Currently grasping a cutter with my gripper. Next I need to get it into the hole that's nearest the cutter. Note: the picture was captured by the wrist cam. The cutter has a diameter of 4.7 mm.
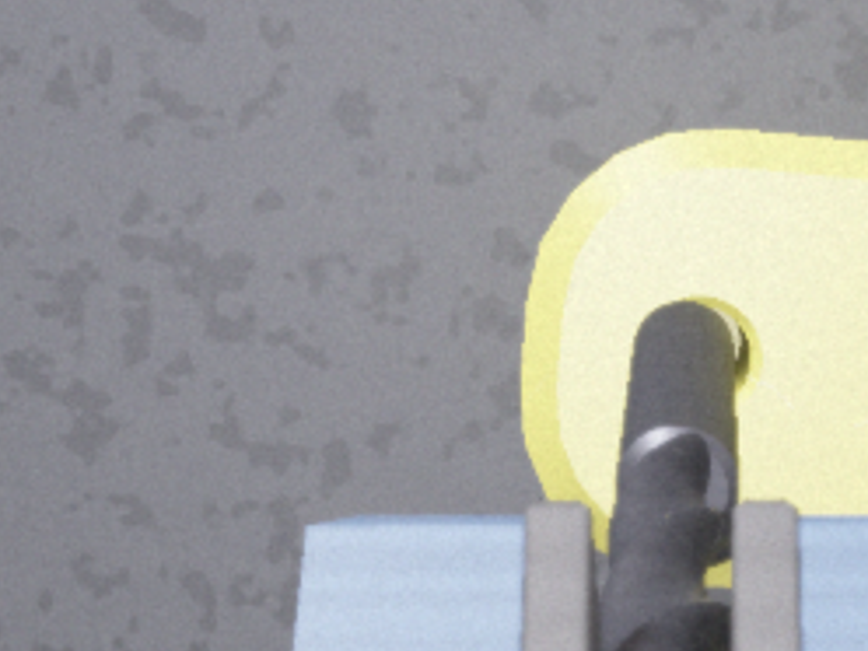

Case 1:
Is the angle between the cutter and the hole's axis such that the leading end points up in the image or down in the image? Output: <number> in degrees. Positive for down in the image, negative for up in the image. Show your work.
Leading end at (683, 349)
30 mm back along its center line: (676, 503)
If it were straight, that would be at (701, 403)
The difference has a component of 100.6 px down in the image
At about 27.88 px/mm, that's 100.6 / 27.88 = 3.6 mm
Its back end leans asin(3.6 / 30) = 7° that way, so its leading end points up in the image
So: -7

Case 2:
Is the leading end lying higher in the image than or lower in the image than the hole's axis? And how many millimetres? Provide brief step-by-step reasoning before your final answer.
Leading end at (683, 349), hole at (699, 359)
Gap along the axis ≈ 18.9 mm
Pushed straight in, it lands at (675, 325)
Its miss has a component of 33.9 px up in the image
Scale that way ≈ 19.46 px/mm
Offset = 33.9 / 19.46 = 1.7 mm
So: higher, 1.7 mm

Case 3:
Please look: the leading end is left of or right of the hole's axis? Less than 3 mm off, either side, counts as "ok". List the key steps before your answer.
Leading end at (683, 349), hole at (699, 359)
Gap along the axis ≈ 18.9 mm
Pushed straight in, it lands at (675, 325)
Its miss has a component of 23.9 px left
Scale that way ≈ 19.41 px/mm
Offset = 23.9 / 19.41 = 1.2 mm
So: ok

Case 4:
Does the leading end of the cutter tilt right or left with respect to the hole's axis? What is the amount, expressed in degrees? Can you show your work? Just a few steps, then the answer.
Leading end at (683, 349)
30 mm back along its center line: (676, 503)
If it were straight, that would be at (701, 403)
The difference has a component of 25.3 px left
At about 27.97 px/mm, that's 25.3 / 27.97 = 0.9 mm
Its back end leans asin(0.9 / 30) = 2° that way, so its leading end points right
So: right, 2 degrees
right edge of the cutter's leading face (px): (724, 349)
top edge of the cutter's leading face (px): (683, 308)
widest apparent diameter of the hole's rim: 105 px
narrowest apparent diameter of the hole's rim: 104 px
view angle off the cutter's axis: 11 degrees
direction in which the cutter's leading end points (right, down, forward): [-0.01, -0.27, 0.96]
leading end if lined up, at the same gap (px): (710, 387)
